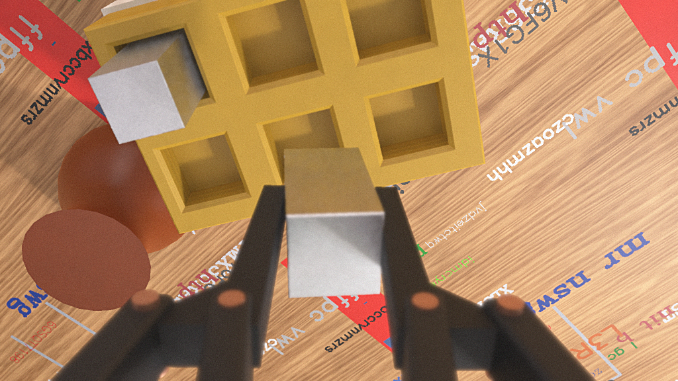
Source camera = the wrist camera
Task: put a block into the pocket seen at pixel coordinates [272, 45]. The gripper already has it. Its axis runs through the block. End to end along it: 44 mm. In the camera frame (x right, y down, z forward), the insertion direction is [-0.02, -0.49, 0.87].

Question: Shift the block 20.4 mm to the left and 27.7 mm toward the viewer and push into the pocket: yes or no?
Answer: No. Tilt the block's back end 4° to the left and 5° away from the viewer, pivoting on its tip. Twist it 15° anticlockwise, as seen from its back end. Then make that move, and guide it straight in.
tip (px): (321, 182)
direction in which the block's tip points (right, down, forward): [-0.10, -0.41, 0.91]
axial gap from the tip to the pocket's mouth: 43.2 mm
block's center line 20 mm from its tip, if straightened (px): (321, 216)
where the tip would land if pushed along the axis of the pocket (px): (321, 127)
